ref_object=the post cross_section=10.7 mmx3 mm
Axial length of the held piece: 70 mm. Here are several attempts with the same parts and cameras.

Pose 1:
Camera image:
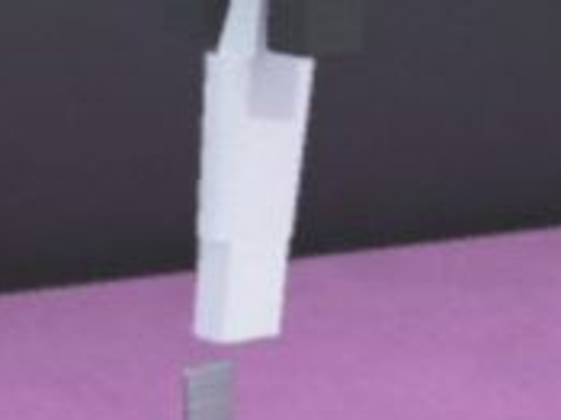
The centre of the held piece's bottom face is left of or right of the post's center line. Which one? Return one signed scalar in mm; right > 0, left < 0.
4.7
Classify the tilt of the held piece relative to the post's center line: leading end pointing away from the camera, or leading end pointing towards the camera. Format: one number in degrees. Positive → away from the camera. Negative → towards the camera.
-6
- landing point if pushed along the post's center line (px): [236, 355]

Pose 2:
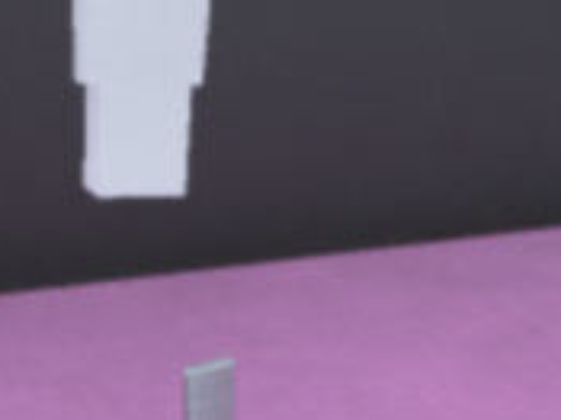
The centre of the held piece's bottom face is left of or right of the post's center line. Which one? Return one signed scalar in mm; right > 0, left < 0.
-11.8
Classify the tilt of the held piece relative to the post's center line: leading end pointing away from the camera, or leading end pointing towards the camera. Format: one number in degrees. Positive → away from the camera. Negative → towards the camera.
0
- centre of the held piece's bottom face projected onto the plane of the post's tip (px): [139, 361]

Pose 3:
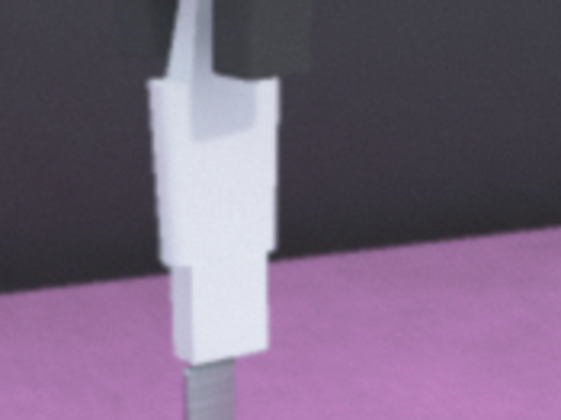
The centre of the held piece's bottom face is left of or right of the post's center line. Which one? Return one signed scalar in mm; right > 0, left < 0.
2.1
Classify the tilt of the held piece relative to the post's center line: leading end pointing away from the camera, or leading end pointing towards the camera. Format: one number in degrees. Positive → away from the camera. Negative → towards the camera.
-2
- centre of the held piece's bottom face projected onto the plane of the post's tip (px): [220, 359]

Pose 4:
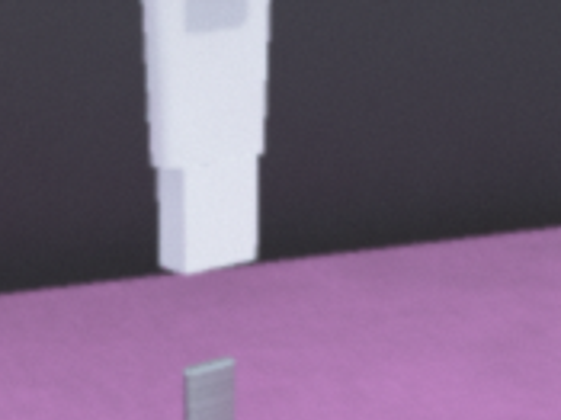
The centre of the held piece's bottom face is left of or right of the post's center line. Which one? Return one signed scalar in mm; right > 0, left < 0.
0.0
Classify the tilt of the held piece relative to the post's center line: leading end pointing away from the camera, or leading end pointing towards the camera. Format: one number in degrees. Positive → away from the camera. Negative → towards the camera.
0
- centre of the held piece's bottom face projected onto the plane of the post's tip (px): [208, 363]

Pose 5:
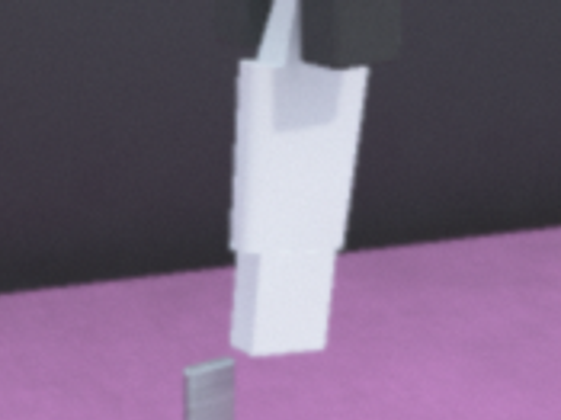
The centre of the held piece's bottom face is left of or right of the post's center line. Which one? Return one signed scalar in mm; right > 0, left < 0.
11.6
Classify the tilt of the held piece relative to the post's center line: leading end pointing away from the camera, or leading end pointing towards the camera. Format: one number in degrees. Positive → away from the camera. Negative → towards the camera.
-4
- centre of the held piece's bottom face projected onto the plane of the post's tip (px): [276, 368]

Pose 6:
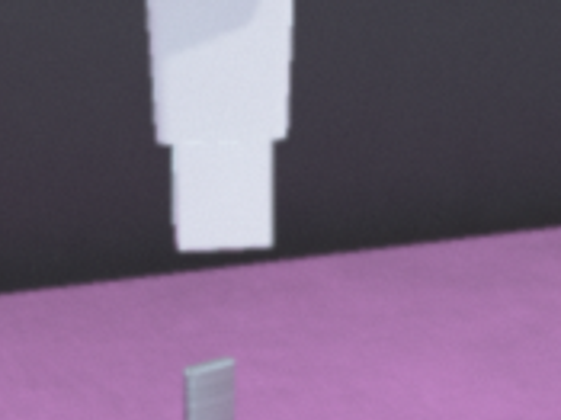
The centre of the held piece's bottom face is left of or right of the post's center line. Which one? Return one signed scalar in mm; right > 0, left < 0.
2.3
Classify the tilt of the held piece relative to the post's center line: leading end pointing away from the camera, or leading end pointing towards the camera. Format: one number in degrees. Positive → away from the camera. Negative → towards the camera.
4
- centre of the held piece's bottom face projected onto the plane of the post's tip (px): [222, 367]

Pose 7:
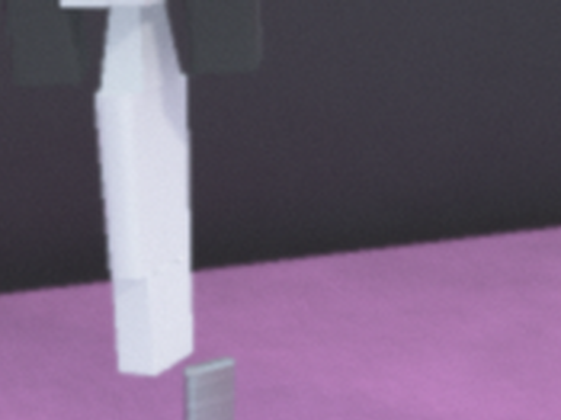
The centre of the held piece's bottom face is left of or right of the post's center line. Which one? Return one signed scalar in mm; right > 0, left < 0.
-8.9
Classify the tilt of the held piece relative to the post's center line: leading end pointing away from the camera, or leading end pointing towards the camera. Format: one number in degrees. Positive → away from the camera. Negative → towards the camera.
-2
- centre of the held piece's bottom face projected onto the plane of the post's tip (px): [156, 364]

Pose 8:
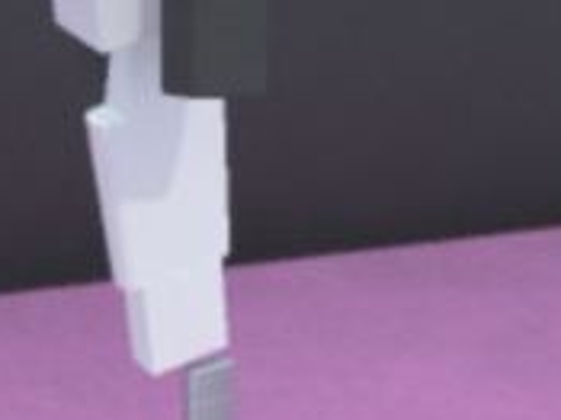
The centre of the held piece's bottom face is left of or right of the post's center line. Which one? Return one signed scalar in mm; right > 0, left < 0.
-4.9
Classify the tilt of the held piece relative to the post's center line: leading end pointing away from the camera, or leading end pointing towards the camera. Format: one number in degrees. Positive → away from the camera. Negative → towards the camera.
15
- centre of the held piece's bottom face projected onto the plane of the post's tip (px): [180, 363]
